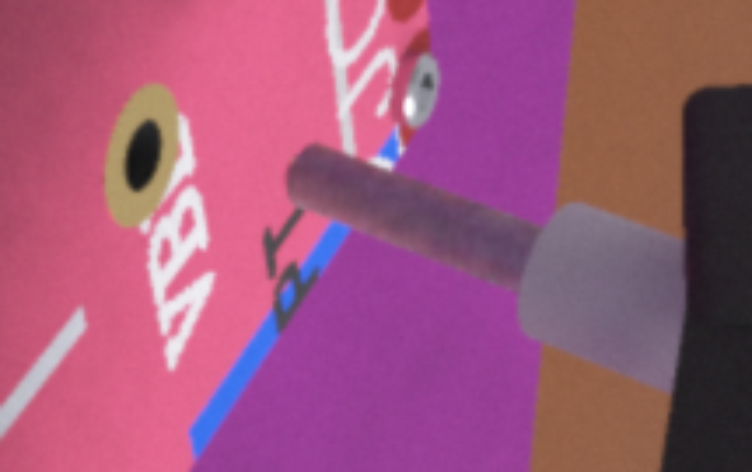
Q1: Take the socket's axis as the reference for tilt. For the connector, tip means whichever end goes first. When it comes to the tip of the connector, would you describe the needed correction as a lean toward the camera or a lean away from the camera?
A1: Toward
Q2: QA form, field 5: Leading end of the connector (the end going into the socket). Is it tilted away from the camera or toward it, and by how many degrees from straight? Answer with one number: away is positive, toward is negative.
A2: 8.7°
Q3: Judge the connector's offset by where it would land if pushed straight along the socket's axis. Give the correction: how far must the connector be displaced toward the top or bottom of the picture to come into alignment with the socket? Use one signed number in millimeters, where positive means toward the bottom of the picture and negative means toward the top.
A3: +1.0 mm
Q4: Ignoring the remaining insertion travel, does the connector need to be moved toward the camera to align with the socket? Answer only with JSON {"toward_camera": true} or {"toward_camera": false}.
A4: {"toward_camera": false}
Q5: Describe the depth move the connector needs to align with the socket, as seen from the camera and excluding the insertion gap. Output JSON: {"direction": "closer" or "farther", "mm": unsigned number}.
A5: {"direction": "farther", "mm": 1.6}
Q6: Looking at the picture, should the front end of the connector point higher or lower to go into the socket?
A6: lower
